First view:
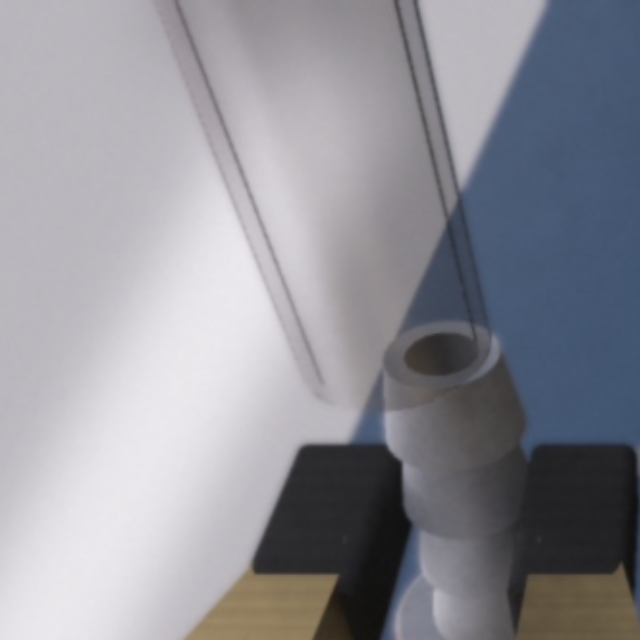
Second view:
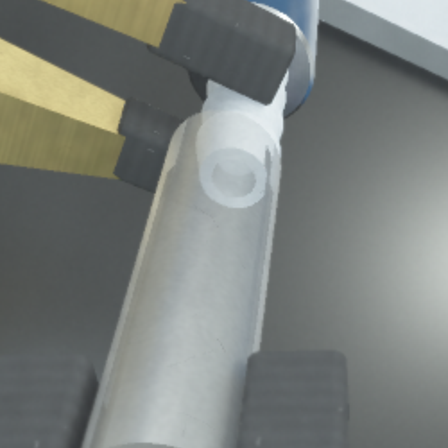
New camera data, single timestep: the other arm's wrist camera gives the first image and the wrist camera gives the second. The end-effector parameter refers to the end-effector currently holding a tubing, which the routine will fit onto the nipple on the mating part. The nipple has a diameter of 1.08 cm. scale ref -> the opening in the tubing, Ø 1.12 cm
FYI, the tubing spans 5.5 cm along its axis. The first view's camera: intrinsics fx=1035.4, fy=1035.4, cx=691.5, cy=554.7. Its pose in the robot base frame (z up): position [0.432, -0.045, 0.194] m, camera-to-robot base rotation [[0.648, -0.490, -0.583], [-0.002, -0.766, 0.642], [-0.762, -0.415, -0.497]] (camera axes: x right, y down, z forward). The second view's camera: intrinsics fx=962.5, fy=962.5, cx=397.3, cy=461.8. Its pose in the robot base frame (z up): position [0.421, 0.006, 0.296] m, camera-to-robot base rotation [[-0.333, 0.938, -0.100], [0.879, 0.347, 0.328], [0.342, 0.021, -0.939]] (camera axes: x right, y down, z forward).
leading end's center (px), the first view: x=397, y=353
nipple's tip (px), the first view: x=442, y=353
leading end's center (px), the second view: x=225, y=161
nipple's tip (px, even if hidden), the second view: x=233, y=178
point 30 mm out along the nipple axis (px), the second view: x=209, y=340
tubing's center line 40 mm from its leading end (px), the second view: x=181, y=380
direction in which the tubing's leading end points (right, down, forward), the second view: [-0.02, -0.72, 0.70]
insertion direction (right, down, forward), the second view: [-0.03, -0.75, 0.66]
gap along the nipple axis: 1.4 mm
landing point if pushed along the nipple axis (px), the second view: x=226, y=155
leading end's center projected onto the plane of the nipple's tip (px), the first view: x=401, y=369

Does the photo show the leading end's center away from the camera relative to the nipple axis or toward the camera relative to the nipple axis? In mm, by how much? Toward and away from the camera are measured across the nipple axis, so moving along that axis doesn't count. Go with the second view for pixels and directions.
toward, 2.9 mm

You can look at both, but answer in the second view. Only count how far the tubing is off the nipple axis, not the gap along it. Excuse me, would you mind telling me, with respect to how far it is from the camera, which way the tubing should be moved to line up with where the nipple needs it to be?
Farther from the camera

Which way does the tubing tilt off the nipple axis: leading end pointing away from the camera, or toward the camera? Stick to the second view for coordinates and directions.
away

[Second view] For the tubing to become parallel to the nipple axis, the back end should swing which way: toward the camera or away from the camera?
away

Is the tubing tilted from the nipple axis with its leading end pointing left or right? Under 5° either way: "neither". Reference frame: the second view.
neither

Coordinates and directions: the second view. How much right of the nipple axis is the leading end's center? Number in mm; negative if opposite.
-1.3

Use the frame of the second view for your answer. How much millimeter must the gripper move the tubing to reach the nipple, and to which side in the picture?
1.3 mm to the right

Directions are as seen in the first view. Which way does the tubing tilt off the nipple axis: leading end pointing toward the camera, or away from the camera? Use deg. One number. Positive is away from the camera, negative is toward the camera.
1

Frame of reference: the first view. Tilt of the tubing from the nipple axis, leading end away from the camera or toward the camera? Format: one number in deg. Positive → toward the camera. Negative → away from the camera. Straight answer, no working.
-1

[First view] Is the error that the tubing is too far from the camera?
No

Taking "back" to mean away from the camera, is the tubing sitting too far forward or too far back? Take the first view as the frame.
too far forward
